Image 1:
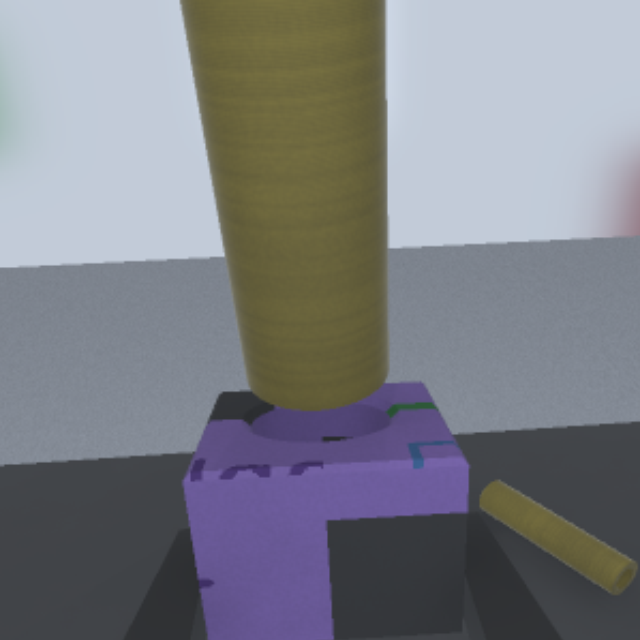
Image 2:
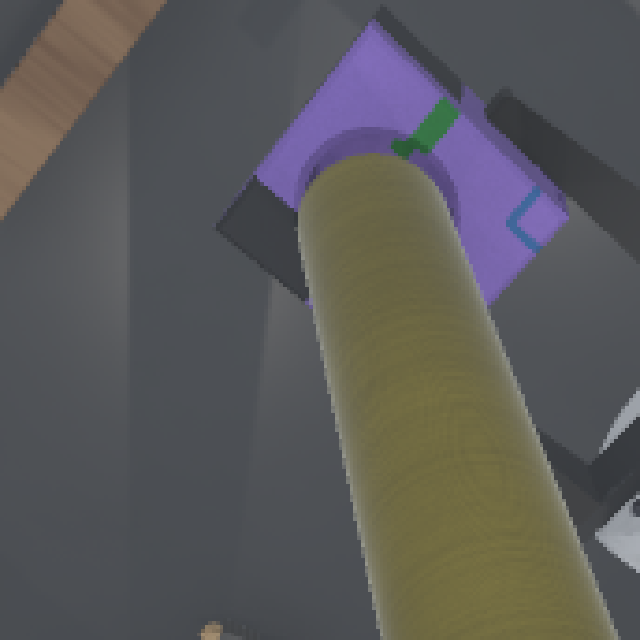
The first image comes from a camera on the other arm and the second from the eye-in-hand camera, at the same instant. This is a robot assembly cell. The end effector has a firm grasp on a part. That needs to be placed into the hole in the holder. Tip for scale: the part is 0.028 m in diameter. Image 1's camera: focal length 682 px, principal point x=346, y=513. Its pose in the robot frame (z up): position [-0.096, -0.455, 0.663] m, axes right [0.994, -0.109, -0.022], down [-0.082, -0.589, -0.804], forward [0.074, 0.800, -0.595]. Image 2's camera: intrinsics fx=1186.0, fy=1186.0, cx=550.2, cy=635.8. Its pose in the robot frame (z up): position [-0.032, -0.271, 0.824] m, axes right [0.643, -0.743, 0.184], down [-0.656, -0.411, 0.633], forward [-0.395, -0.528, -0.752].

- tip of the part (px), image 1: x=317, y=369
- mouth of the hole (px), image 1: x=320, y=414
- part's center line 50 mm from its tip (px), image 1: x=290, y=69
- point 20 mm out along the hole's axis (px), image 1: x=314, y=312
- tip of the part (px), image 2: x=373, y=228
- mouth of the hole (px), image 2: x=377, y=215
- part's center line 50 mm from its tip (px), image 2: x=419, y=379
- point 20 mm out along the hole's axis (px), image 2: x=369, y=244
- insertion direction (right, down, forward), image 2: [-0.05, -0.55, 0.83]
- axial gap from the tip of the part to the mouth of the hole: 9.2 mm
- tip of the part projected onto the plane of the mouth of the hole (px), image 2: x=377, y=215
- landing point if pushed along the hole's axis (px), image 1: x=320, y=414
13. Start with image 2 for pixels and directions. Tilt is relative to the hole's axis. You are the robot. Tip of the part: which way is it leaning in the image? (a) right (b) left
b
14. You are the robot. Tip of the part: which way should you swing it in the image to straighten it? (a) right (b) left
a
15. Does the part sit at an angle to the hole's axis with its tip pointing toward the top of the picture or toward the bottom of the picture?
up
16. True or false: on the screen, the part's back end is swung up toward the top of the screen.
False
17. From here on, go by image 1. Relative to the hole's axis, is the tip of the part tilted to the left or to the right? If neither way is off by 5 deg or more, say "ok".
ok
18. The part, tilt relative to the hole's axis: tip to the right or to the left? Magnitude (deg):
right, 2 deg
